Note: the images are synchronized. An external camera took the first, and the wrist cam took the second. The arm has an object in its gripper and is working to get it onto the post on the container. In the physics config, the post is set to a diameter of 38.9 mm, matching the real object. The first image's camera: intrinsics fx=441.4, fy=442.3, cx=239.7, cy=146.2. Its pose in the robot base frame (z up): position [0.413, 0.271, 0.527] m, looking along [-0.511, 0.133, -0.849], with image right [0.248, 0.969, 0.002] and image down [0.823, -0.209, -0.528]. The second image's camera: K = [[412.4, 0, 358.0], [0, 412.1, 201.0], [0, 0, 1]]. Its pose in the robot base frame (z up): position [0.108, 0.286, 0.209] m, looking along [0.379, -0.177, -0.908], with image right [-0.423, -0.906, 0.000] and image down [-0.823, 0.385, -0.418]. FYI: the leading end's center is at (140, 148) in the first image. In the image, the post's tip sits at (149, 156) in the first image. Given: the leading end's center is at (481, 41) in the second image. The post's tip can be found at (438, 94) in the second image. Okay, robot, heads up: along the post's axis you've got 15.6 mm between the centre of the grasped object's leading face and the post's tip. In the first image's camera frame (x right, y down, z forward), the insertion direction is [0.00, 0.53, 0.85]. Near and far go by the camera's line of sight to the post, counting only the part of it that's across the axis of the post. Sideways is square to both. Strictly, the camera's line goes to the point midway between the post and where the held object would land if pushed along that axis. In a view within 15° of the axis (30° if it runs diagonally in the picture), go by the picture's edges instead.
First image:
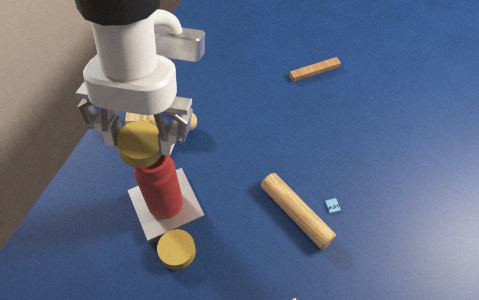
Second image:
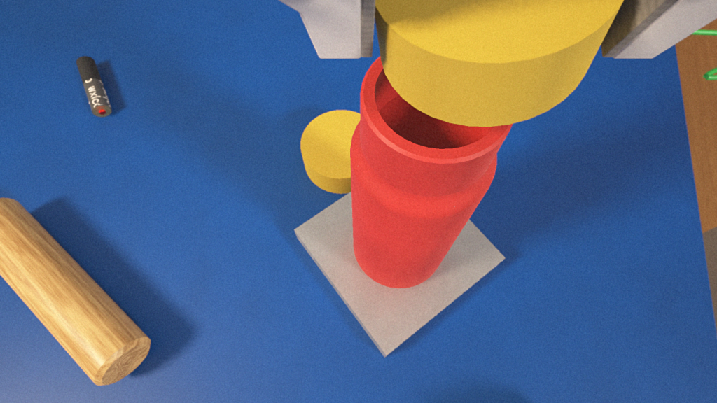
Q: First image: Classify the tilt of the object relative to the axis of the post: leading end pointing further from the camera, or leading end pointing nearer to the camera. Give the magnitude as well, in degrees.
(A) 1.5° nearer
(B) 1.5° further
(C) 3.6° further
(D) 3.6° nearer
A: C

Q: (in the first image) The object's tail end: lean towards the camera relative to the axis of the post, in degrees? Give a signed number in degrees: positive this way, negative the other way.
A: 3.6

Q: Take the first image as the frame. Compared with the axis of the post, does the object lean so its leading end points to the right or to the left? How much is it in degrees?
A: Left, 8.2°

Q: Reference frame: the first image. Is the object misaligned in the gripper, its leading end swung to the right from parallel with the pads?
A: No
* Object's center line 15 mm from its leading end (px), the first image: (139, 141)
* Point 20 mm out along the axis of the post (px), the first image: (146, 146)
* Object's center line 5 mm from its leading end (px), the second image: (484, 23)
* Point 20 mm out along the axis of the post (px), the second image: (455, 30)
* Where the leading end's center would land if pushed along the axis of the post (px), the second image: (464, 88)
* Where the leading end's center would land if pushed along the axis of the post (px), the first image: (143, 156)

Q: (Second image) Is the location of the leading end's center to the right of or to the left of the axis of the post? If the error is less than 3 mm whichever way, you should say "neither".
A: Right
